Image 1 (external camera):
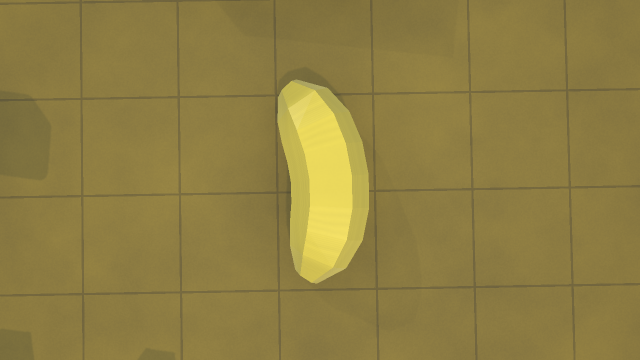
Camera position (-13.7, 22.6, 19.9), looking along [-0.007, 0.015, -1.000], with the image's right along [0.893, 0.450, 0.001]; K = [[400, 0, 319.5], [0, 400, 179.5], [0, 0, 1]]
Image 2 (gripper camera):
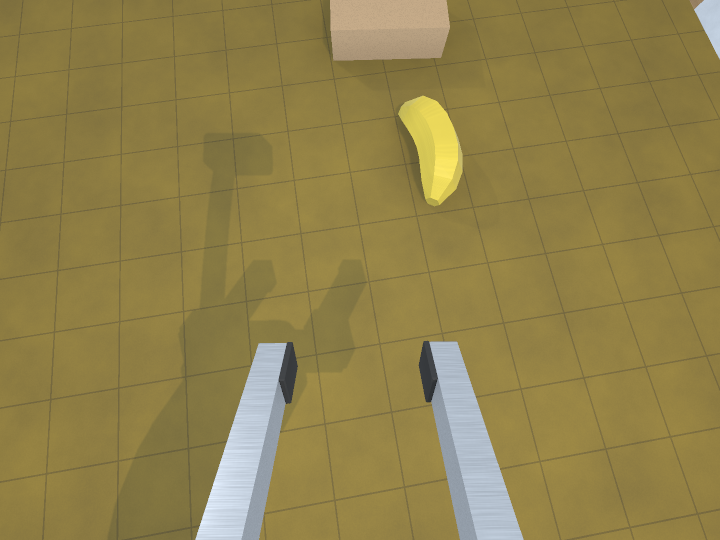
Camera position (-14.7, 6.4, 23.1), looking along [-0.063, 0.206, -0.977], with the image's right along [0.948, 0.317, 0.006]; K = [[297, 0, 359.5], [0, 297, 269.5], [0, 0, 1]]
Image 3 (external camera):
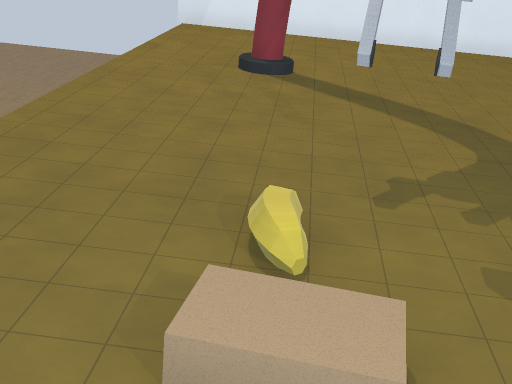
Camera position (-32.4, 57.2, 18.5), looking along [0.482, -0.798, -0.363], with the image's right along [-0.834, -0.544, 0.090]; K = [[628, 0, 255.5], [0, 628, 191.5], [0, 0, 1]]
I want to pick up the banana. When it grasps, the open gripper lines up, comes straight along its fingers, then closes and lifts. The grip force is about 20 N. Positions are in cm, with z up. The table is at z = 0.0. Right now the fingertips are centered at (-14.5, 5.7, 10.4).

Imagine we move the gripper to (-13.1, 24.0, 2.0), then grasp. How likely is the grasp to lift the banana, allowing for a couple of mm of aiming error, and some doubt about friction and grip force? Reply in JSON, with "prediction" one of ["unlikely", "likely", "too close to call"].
{"prediction": "too close to call"}

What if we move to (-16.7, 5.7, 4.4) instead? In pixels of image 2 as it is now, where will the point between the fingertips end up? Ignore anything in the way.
(324, 335)

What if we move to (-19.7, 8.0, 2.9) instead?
(297, 289)

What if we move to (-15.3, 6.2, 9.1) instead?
(346, 335)

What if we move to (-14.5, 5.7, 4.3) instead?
(358, 347)

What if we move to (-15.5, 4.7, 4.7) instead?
(335, 358)

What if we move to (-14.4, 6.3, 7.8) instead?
(364, 338)

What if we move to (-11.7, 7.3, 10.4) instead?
(433, 336)

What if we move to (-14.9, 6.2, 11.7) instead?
(353, 338)
